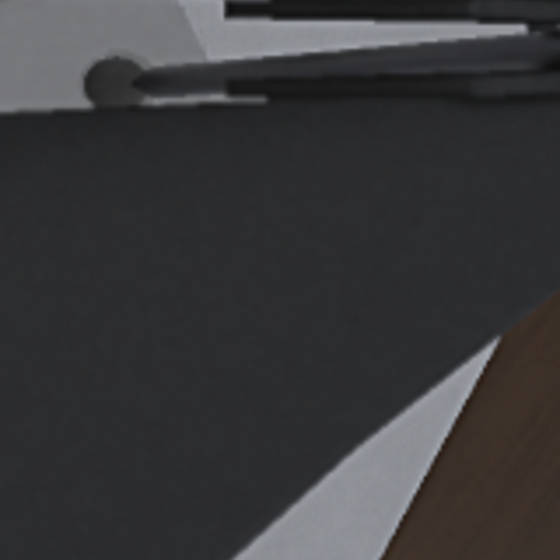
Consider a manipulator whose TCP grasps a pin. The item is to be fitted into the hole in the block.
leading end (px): (133, 84)
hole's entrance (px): (119, 84)
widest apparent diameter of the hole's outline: 66 px
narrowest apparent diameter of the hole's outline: 56 px
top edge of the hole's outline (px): (119, 56)
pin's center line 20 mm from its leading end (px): (298, 71)

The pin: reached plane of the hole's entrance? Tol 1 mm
yes
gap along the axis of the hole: 0.2 mm
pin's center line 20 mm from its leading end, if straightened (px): (287, 83)
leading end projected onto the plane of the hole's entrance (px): (132, 84)
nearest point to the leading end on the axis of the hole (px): (120, 84)

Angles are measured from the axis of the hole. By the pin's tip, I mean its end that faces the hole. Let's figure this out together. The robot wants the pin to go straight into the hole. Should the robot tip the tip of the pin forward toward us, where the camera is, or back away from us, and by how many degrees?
Back away from us, 2 degrees.

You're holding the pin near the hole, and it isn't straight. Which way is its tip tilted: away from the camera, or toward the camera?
toward

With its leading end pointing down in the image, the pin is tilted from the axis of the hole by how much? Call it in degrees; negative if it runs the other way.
+2

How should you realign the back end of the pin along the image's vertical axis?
Tilt it down

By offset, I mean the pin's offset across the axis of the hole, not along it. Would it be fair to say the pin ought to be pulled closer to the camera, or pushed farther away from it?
pulled

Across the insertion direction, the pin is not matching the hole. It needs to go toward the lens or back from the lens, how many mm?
Toward the lens, 0.7 mm.
